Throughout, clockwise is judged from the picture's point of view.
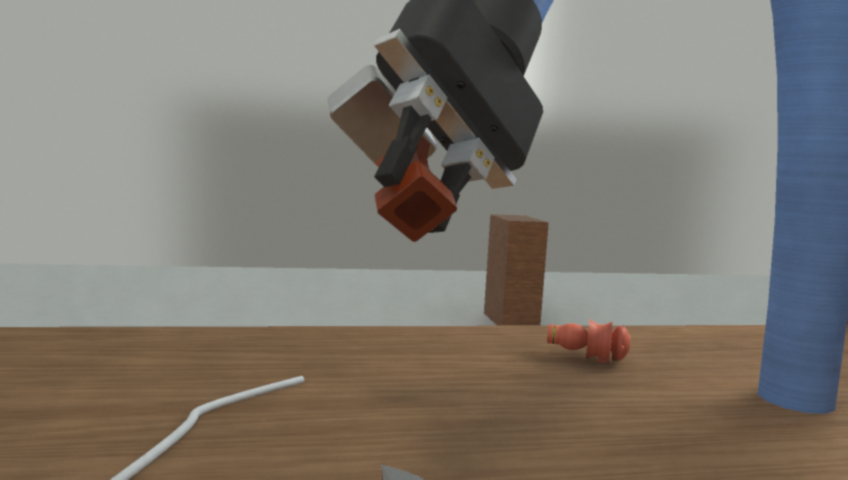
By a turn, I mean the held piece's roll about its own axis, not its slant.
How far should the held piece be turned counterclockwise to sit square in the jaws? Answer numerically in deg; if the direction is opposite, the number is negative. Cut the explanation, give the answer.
-4
